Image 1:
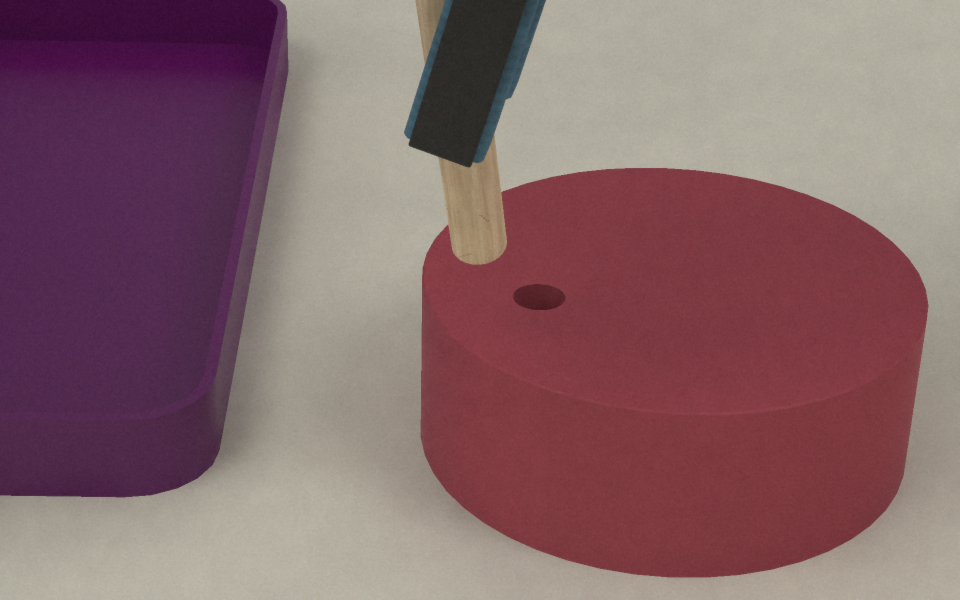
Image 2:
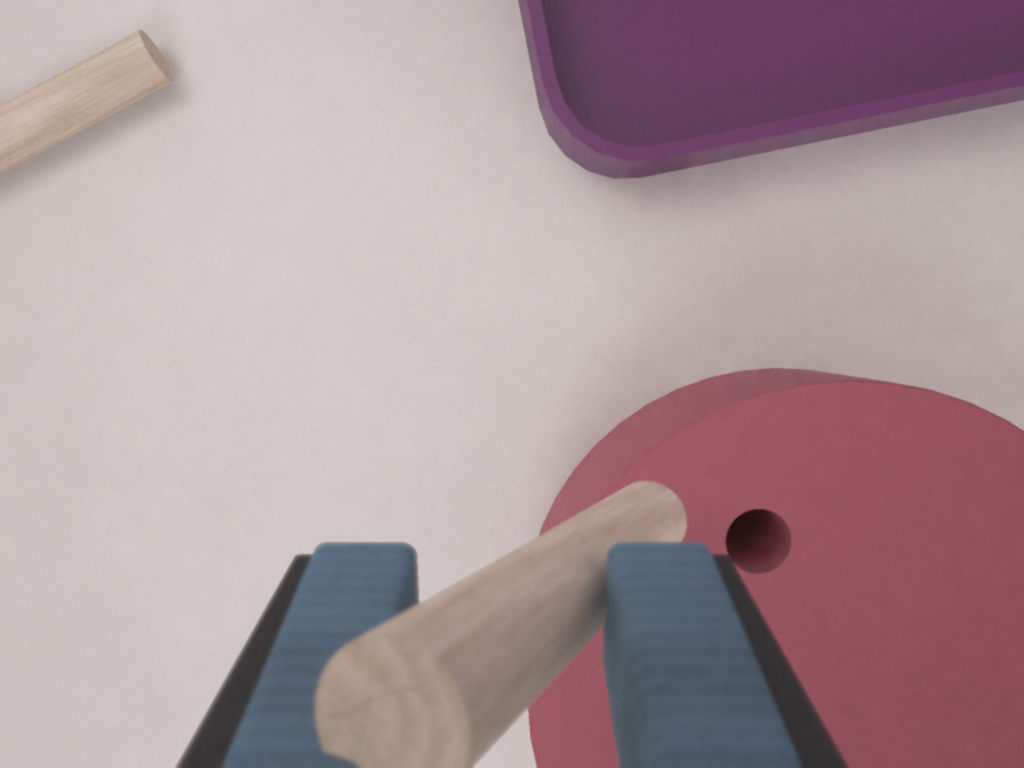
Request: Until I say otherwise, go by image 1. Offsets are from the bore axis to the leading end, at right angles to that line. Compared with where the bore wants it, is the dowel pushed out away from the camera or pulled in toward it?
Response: Pulled in
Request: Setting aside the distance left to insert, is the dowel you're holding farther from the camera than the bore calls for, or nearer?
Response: Nearer
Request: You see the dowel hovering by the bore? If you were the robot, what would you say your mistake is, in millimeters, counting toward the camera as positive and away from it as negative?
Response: +19.5 mm
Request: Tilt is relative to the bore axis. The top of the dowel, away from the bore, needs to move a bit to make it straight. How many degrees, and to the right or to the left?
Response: 6° to the right
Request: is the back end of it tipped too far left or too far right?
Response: left
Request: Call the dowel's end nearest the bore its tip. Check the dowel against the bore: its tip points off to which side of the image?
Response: Right
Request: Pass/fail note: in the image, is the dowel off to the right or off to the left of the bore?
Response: Off to the left
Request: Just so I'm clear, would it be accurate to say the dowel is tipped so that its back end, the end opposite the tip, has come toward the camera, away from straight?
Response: Yes
